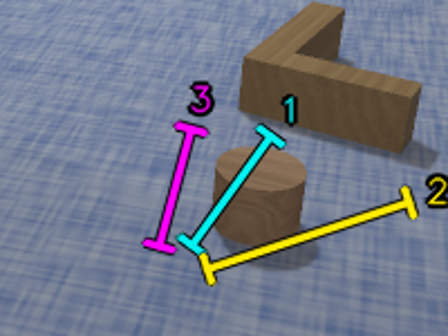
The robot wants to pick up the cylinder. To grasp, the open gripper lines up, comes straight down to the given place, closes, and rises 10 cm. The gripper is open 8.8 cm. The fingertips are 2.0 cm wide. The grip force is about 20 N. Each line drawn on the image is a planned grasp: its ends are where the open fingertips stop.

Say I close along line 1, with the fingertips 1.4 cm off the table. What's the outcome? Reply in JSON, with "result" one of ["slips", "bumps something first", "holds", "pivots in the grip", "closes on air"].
{"result": "holds"}
